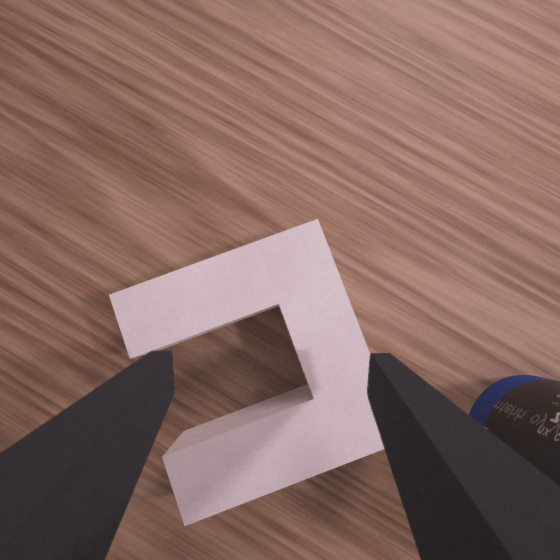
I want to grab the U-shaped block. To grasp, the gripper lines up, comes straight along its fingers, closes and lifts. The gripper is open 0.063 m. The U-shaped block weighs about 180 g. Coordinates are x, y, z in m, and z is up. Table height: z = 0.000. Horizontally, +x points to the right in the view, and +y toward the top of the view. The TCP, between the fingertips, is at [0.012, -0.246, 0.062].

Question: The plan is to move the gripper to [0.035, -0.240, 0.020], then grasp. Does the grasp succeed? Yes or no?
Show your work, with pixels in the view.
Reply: Open fingertips: [253, 343] and [398, 345]
Their height above the table: 0.020 m
Way in: clear.
The fingers overlap it by 0.017 m from their tips.
Width at the pads: 0.036 m
Once gripped, the pads press on it head-on.
Weight: about 180 g
Center of mass: [268, 357]
The pads can hold that.
Answer: Yes

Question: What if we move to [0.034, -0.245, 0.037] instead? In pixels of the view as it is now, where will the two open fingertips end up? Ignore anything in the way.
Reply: [247, 359] and [410, 361]

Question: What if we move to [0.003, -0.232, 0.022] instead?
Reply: [179, 325] and [325, 326]

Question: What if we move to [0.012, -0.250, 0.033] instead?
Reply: [193, 369] and [352, 371]
